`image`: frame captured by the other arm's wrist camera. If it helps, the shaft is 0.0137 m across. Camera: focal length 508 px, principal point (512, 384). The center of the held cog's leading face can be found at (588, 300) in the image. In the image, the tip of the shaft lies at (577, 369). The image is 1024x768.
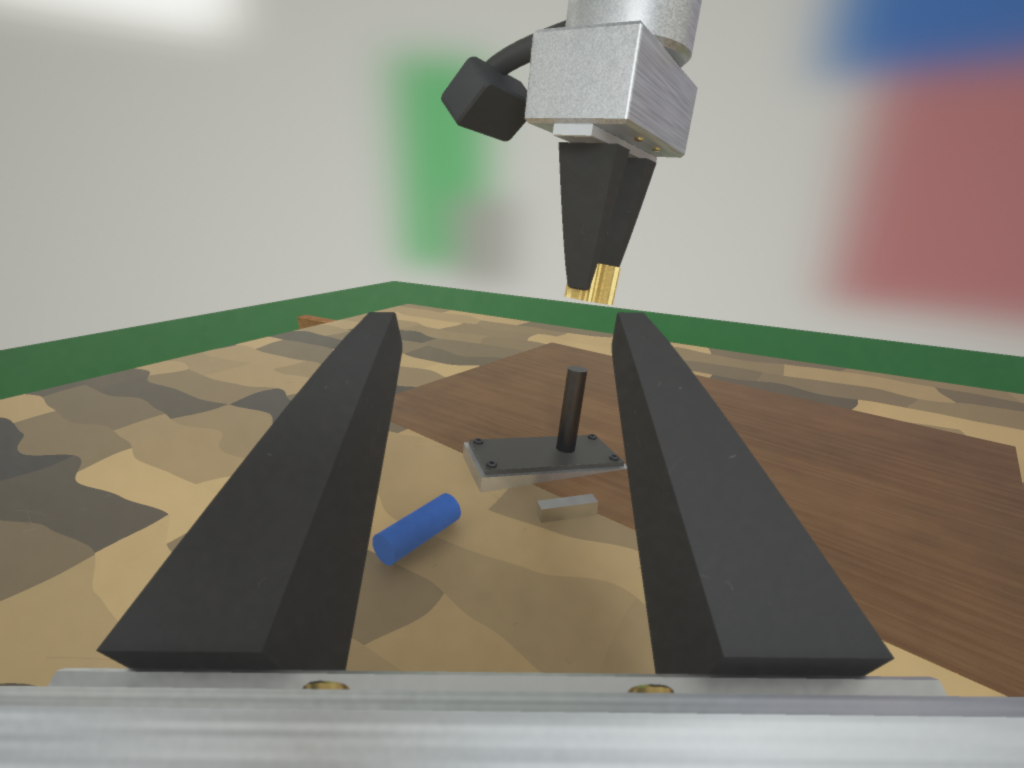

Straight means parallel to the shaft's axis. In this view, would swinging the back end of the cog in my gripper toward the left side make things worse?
No
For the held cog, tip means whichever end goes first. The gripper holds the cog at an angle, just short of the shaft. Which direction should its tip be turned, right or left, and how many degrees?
Right, 3 degrees
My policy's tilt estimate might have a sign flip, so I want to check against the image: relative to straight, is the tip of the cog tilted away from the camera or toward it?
The tip is tilted toward the camera.
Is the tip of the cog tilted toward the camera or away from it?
toward
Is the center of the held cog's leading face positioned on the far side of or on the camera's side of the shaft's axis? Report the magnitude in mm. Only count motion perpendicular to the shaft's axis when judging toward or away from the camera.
Unclear from this view: probably between 4.0 mm to the camera's side and 7.0 mm to the far side. A closer look or another angle would help.
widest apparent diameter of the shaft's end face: 20 px
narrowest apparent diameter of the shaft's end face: 5 px
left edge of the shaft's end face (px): (567, 367)
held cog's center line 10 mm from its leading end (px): (591, 285)
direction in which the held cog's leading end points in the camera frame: [-0.17, 0.96, 0.22]
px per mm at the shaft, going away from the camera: 0.4
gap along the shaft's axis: 46.1 mm
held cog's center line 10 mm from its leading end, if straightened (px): (590, 285)
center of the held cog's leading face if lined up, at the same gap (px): (587, 301)
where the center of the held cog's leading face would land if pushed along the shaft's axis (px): (578, 367)
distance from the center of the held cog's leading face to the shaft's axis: 4.0 mm
